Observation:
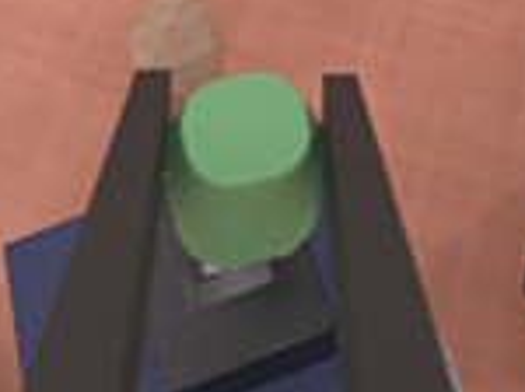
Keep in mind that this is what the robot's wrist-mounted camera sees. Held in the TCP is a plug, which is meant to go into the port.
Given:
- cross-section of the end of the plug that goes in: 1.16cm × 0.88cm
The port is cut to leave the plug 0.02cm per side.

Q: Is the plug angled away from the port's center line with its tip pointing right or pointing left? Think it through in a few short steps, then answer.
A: Tip at (243, 237)
30 mm back along its center line: (244, 150)
If it were straight, that would be at (198, 159)
The difference has a component of 46.0 px right
At about 9.19 px/mm, that's 46.0 / 9.19 = 5.0 mm
Its upper end leans asin(5.0 / 30) = 10° that way, so its tip points left
Final answer: left

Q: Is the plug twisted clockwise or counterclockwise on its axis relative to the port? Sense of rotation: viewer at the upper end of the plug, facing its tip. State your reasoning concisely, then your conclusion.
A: Across its tip, its midline runs from (199, 248) to (286, 226)
Matched to the port, that would run from (200, 251) to (285, 223)
So it's rolled about 4° clockwise
Final answer: clockwise

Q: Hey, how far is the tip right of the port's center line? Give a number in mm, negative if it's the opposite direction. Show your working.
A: Tip at (243, 237), port at (223, 269)
Gap along the axis ≈ 9.8 mm
Pushed straight in, it lands at (254, 257)
Its miss has a component of 30.9 px right
Scale that way ≈ 7.21 px/mm
Offset = 30.9 / 7.21 = 4.3 mm
Final answer: 4.3

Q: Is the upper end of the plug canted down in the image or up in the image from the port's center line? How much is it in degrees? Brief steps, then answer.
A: Tip at (243, 237)
30 mm back along its center line: (244, 150)
If it were straight, that would be at (198, 159)
The difference has a component of 8.2 px up in the image
At about 9.53 px/mm, that's 8.2 / 9.53 = 0.9 mm
Its upper end leans asin(0.9 / 30) = 2° that way, so its tip points down in the image
Final answer: up, 2°

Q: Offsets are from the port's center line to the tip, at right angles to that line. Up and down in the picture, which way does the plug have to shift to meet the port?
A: Down

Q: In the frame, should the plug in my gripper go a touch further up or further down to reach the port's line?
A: down
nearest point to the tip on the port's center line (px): (210, 250)
